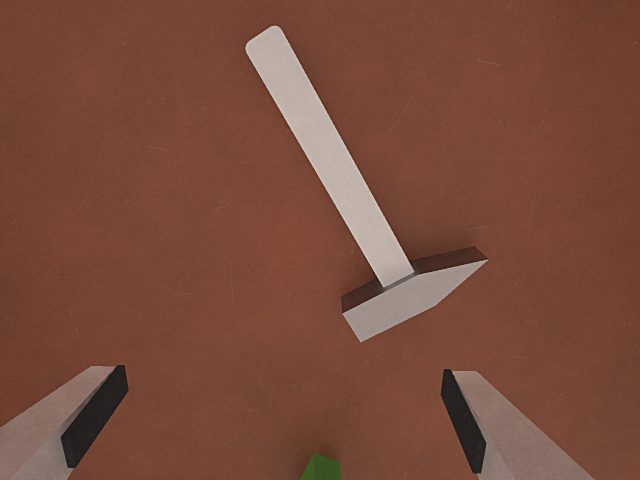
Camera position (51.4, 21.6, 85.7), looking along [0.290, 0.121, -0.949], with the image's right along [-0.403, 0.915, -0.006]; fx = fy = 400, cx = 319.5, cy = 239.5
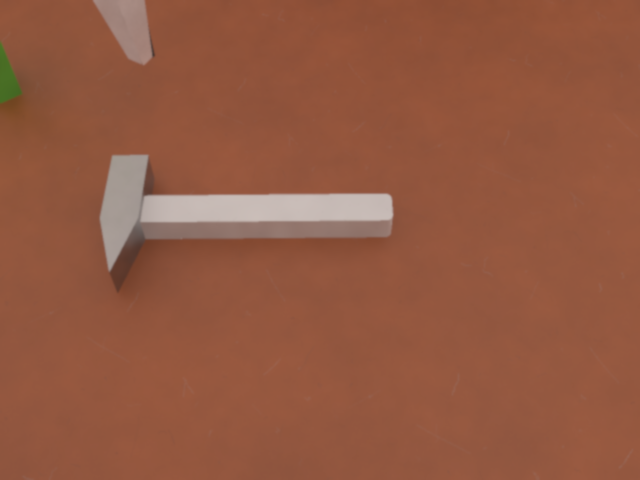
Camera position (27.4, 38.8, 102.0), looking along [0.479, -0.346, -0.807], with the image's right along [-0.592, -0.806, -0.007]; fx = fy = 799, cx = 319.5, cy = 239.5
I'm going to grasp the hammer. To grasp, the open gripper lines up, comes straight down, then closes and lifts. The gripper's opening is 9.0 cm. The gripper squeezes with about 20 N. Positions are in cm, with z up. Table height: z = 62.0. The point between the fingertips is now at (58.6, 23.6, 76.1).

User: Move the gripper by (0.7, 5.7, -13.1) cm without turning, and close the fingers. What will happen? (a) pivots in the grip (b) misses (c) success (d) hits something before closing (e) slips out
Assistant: c

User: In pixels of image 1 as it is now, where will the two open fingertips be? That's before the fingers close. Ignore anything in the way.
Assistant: (312, 282) and (457, 284)

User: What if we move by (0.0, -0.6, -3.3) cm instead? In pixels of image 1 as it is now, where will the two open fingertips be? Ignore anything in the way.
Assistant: (154, 313) and (402, 317)
